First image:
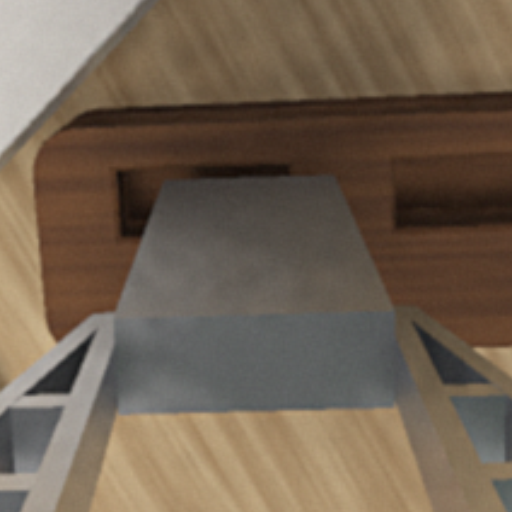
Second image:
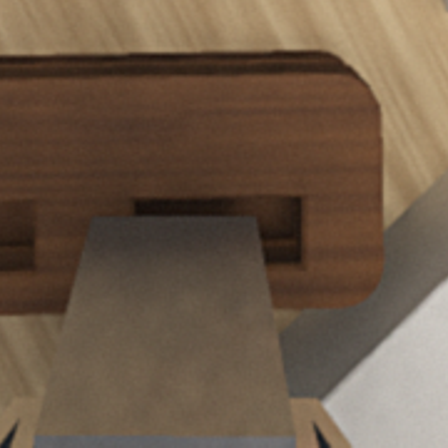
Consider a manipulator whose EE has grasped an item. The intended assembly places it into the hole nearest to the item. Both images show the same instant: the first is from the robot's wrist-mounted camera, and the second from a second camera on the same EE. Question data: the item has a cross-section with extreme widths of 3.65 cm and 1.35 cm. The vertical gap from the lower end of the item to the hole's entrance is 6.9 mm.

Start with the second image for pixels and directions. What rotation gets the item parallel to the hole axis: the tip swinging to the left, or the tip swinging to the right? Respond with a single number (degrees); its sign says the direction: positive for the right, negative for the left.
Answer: -2

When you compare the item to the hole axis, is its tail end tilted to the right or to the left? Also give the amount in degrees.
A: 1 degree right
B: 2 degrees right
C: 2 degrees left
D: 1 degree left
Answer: C

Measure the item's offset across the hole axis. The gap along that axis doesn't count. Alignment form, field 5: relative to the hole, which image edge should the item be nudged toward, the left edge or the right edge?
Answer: Right edge

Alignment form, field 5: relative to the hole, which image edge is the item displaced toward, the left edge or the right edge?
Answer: Left edge
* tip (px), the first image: (249, 208)
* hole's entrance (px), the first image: (203, 202)
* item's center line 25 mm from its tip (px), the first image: (250, 239)
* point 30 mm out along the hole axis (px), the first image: (193, 240)
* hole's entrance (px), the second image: (218, 234)
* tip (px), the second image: (173, 246)
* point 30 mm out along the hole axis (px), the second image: (227, 289)
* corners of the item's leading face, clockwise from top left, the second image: (92, 216), (255, 217), (255, 277), (92, 276)
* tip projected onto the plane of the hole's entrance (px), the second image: (173, 235)
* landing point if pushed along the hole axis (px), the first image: (250, 200)
